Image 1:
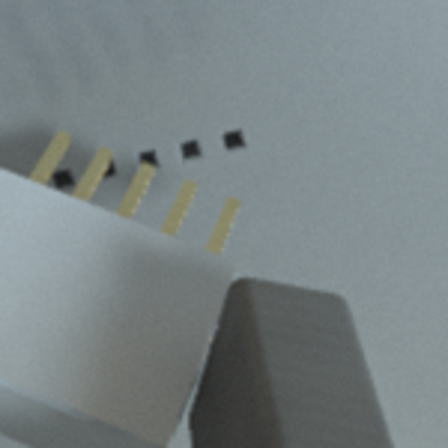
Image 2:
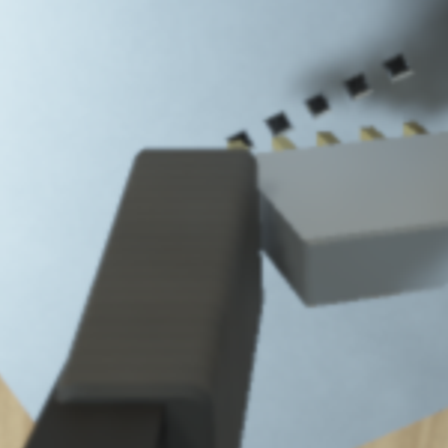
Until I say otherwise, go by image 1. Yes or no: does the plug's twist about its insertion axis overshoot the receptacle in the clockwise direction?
Yes
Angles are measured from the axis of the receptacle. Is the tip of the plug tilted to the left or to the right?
The tip is tilted to the right.
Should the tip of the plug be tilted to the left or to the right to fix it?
The tip should be tilted to the left.
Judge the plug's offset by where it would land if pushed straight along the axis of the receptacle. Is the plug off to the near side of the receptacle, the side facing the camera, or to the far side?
near
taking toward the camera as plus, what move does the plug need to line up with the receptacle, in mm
-1.3 mm
